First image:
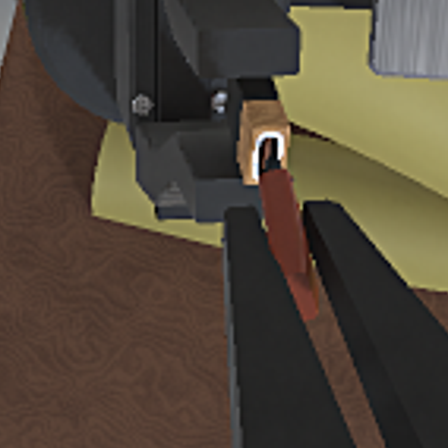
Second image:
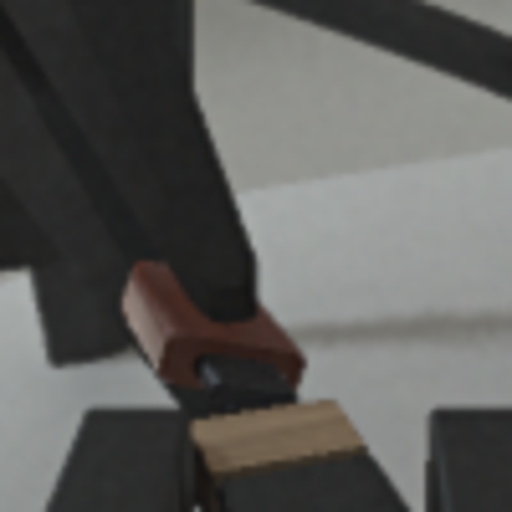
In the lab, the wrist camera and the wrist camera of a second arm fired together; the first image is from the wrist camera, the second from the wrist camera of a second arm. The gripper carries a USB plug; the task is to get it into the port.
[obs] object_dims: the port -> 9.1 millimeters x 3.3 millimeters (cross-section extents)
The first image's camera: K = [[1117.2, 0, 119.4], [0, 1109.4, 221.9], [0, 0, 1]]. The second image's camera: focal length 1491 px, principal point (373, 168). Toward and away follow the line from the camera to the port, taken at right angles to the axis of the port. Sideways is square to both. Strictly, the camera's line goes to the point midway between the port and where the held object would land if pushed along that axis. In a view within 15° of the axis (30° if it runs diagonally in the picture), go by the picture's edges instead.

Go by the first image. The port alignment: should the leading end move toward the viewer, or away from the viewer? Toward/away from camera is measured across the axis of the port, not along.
away

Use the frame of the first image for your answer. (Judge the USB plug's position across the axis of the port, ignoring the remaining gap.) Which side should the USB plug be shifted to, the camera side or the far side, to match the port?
The far side, 1.6 mm.

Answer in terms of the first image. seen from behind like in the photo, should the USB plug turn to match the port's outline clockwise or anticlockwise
clockwise

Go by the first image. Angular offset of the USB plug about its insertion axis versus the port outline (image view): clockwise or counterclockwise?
counterclockwise

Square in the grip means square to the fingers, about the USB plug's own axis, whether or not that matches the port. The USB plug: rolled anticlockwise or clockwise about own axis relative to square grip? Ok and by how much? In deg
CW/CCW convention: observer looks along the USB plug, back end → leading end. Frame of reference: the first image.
anticlockwise, 18.8°

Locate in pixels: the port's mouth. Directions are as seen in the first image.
(267, 157)

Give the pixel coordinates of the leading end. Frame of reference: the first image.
(276, 174)

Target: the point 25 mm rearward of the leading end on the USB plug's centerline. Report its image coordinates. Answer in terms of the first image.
(295, 276)

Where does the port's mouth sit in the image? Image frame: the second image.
(261, 443)

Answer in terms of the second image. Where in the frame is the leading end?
(257, 400)

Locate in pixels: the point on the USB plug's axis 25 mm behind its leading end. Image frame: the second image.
(187, 299)

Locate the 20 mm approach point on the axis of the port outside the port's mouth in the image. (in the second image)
(201, 335)

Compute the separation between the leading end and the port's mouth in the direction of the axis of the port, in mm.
6.9 mm

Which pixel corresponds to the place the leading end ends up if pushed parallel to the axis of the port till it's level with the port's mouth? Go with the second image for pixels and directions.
(281, 441)

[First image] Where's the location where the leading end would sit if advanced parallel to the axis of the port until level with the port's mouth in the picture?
(268, 149)

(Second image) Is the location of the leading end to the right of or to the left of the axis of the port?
right

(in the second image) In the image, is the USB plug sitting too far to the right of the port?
Yes

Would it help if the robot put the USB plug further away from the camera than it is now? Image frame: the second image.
No

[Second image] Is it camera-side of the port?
No.
